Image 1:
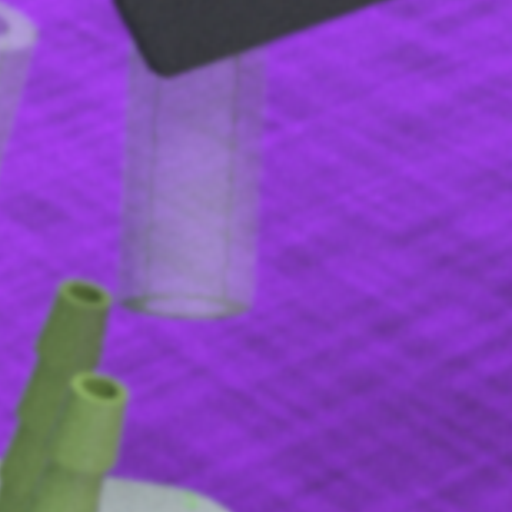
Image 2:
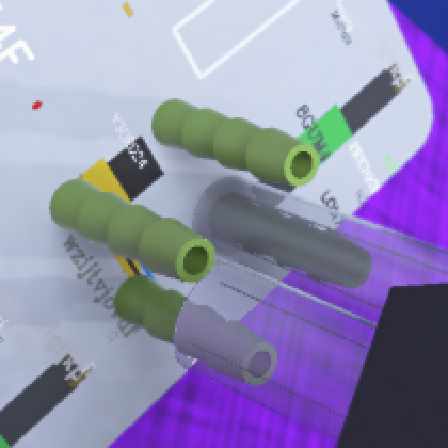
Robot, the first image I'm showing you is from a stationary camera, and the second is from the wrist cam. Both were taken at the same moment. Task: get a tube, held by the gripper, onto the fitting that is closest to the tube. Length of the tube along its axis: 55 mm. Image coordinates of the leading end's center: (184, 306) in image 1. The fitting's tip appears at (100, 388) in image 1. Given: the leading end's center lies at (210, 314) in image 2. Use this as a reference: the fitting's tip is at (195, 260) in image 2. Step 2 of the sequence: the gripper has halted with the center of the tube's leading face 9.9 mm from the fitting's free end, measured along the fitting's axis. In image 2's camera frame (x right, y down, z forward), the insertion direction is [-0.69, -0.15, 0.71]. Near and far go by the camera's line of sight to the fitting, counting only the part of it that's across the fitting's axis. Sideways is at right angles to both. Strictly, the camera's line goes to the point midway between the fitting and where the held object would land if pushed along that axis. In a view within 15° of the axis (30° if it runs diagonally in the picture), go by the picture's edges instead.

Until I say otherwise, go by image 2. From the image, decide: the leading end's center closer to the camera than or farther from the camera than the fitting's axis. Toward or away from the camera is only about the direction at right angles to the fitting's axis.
closer
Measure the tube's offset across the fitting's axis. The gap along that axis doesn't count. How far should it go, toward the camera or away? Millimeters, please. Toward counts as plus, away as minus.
-2.4 mm
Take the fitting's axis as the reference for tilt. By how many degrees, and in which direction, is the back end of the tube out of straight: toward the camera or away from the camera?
21°, away from the camera
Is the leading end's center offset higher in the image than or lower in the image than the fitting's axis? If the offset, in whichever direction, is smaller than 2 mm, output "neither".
lower
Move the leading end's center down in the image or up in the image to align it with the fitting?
up
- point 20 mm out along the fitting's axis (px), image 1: (159, 197)
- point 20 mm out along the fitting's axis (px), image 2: (301, 309)
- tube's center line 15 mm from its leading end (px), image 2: (324, 367)
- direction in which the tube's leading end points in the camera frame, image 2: [-0.86, -0.28, 0.42]
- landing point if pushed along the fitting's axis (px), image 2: (161, 290)
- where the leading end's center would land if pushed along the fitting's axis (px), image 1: (155, 398)
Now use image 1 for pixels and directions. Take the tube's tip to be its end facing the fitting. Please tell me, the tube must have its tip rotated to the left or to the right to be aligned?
To the left.
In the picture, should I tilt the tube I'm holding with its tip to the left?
Yes
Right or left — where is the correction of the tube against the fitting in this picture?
Left
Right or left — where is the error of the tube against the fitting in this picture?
Right
